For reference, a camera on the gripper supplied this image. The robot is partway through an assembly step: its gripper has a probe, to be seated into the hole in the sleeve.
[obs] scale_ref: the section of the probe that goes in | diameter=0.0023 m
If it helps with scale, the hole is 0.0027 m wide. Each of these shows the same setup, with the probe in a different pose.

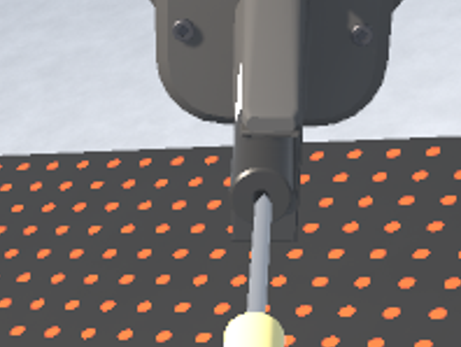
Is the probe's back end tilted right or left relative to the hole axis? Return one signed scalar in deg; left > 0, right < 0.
1
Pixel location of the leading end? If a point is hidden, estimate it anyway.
[264, 195]
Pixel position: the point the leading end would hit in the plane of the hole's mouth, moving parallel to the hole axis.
[264, 178]
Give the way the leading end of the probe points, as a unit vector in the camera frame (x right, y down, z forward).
[0.07, -0.59, 0.80]

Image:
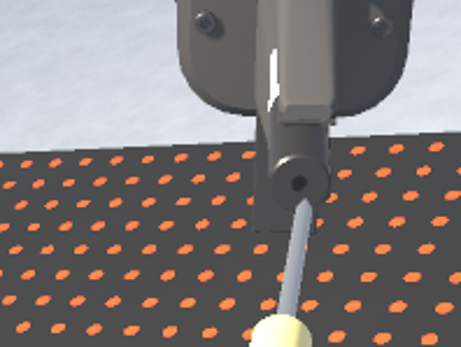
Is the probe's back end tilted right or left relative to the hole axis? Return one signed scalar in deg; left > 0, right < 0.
5
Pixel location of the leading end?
[305, 199]
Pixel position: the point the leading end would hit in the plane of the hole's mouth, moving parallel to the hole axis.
[304, 170]
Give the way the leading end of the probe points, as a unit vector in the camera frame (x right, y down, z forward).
[0.15, -0.58, 0.80]

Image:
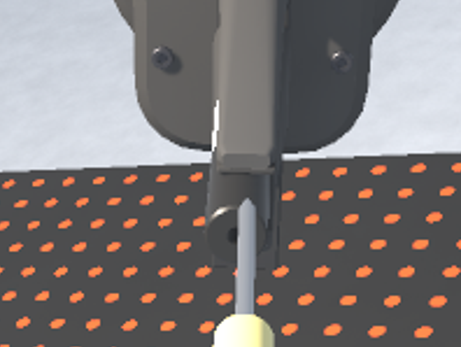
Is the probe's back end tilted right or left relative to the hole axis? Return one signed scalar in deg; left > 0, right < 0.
0
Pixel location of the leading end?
[247, 199]
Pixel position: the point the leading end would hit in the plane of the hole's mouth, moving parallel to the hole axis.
[247, 198]
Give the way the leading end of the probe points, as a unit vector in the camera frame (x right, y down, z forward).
[0.05, -0.58, 0.81]

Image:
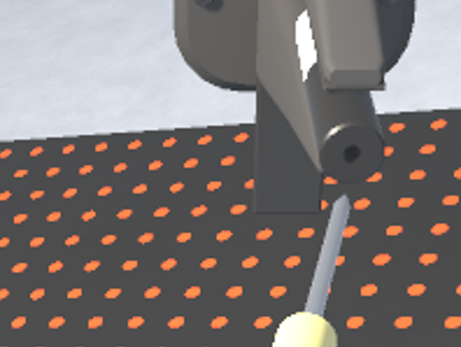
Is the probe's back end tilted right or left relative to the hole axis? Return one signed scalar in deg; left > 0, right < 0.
12
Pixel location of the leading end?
[345, 195]
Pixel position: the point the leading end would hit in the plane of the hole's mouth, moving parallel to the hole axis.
[344, 194]
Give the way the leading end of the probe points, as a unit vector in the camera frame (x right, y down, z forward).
[0.21, -0.59, 0.78]

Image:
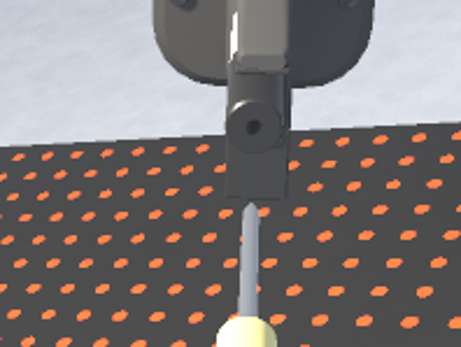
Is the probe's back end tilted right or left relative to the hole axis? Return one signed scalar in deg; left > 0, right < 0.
0
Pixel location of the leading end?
[251, 203]
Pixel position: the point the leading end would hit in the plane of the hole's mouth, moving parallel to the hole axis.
[254, 127]
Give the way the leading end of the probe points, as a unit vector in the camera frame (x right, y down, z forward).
[0.05, -0.58, 0.82]

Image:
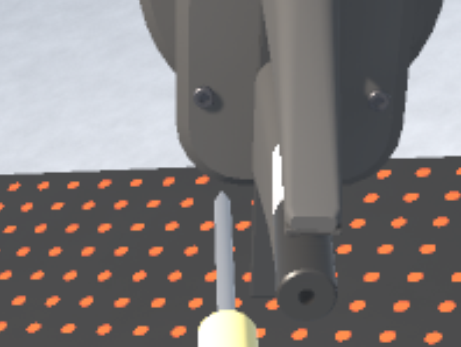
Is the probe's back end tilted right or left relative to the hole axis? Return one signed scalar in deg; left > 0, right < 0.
-2
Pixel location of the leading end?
[221, 192]
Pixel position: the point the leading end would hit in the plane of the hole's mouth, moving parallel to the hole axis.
[222, 181]
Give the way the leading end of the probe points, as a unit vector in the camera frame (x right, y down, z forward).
[0.00, -0.59, 0.80]
